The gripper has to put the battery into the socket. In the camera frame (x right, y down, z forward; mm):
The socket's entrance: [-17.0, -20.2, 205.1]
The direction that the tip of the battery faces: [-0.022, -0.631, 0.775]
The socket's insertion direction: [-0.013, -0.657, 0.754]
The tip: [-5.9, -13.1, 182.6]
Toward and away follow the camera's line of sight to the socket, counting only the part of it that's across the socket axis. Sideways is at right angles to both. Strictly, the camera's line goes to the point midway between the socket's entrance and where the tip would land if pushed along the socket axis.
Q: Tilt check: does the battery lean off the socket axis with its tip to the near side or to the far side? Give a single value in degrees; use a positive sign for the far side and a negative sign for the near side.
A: 2
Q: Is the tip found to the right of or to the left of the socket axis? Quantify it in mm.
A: Right, 10.0 mm
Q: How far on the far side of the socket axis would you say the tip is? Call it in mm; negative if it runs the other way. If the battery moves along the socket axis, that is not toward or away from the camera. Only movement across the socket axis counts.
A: -10.3
